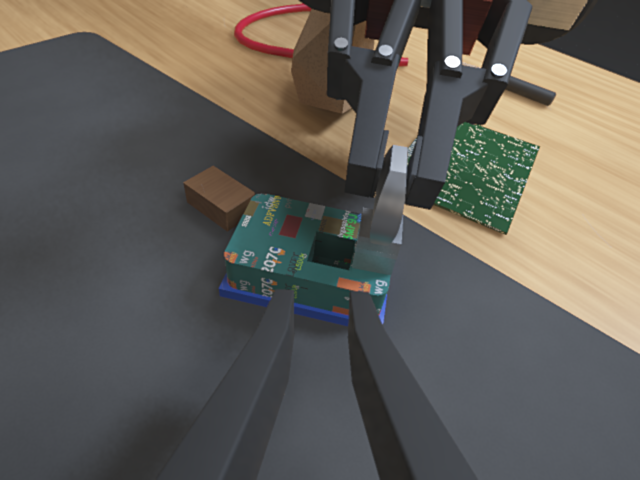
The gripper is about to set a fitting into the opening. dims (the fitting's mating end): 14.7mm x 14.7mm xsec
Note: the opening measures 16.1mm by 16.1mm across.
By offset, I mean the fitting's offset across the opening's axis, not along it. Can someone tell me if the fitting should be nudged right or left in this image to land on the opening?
It should be nudged left.
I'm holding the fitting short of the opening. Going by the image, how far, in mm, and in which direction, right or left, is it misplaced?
16 mm, right
